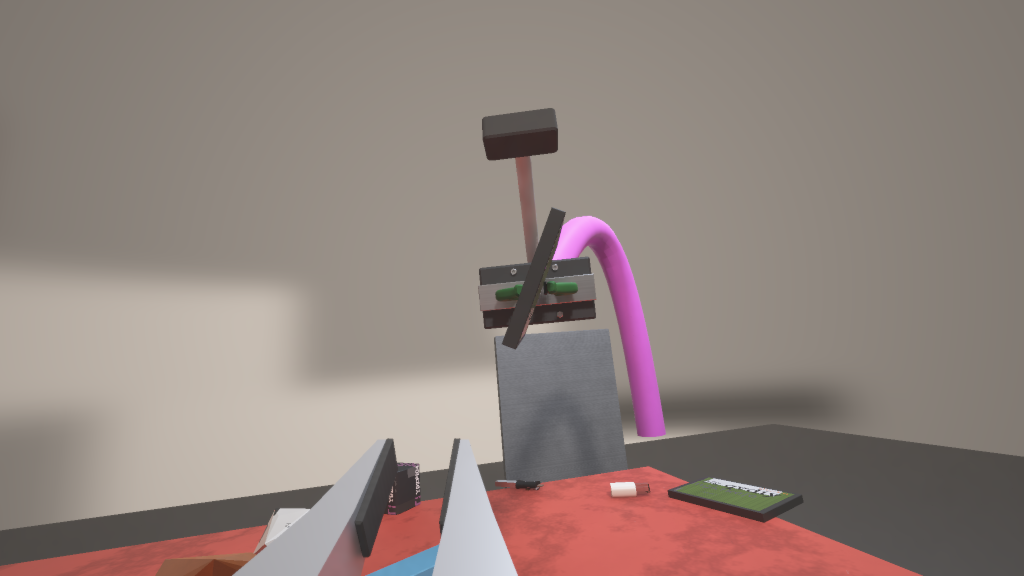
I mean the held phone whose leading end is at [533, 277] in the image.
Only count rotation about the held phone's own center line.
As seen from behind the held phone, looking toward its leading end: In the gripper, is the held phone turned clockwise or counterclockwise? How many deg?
Counterclockwise, 26°

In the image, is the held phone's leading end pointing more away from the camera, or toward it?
Toward

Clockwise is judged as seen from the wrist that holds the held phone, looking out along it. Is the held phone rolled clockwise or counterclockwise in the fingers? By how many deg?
Counterclockwise, 26°

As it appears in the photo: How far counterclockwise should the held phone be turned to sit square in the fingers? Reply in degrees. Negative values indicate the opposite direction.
26
